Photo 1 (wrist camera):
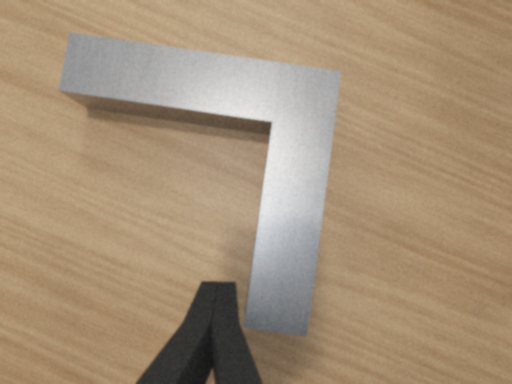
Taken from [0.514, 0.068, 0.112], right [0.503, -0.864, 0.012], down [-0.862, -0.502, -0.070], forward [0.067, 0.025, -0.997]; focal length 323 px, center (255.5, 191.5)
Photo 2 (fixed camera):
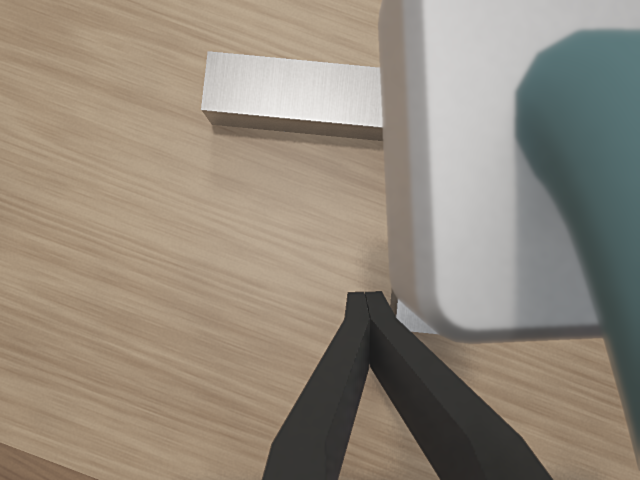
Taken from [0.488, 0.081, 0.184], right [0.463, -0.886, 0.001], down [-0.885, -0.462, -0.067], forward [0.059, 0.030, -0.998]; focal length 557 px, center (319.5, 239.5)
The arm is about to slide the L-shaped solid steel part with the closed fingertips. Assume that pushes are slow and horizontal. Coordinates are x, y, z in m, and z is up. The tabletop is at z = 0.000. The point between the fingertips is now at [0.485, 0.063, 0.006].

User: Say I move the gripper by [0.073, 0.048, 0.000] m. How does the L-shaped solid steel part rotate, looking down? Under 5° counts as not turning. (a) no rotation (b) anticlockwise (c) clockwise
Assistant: c

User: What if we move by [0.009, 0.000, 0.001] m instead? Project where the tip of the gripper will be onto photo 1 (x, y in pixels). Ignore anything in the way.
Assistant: [233, 278]
